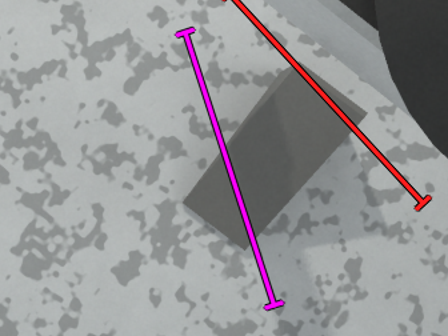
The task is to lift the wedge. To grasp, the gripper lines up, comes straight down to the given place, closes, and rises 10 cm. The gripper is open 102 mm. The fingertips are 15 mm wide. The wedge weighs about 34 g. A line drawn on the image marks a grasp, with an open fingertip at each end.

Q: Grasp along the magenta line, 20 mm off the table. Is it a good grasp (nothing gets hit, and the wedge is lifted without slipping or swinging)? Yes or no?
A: No
